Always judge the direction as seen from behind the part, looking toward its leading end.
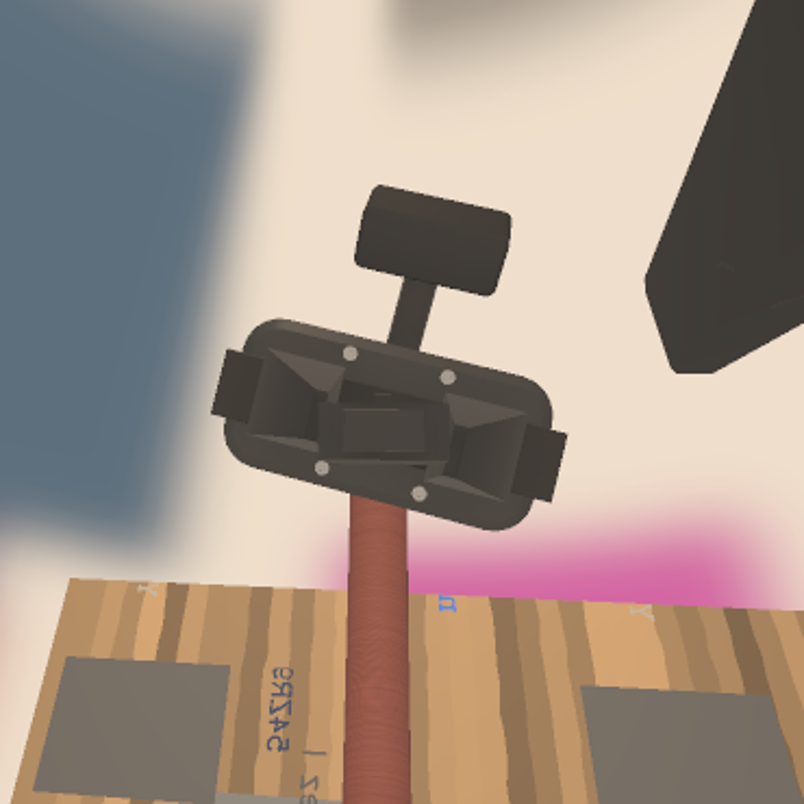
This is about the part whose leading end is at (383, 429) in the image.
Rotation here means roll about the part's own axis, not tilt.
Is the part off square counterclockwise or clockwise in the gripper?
Clockwise
